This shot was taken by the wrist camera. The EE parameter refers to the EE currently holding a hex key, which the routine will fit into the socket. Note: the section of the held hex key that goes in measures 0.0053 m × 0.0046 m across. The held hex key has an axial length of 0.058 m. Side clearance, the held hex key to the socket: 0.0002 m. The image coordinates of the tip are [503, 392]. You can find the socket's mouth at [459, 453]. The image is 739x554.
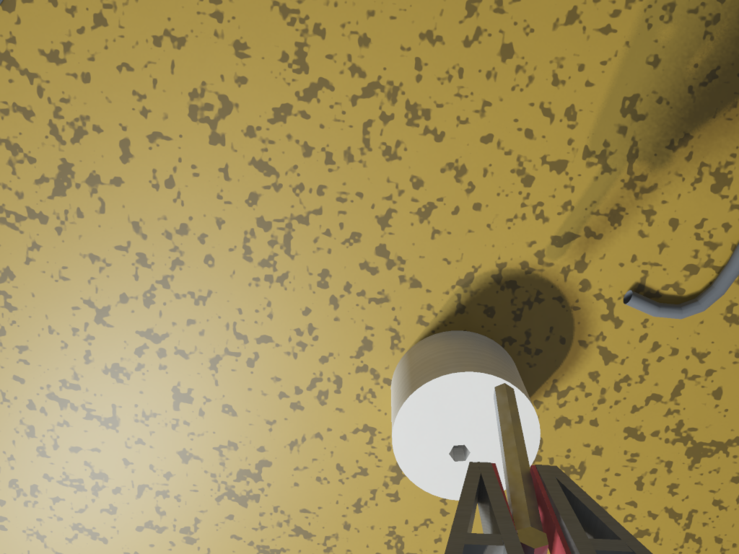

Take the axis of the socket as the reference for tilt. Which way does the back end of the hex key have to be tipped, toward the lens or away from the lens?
Away from the lens

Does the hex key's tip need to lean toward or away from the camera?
It needs to lean toward the camera.

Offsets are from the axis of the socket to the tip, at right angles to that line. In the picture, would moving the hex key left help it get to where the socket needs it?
Yes

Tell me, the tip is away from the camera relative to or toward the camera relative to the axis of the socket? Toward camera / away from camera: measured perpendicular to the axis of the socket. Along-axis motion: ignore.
toward

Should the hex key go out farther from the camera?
Yes

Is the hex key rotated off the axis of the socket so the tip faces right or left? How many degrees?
right, 5°

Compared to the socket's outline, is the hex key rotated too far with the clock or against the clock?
against

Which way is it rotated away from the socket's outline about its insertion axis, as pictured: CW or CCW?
CCW

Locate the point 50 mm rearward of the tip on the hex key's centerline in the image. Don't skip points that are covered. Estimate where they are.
[526, 527]

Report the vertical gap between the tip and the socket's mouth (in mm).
7.9 mm

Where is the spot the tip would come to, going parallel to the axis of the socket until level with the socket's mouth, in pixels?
[498, 376]
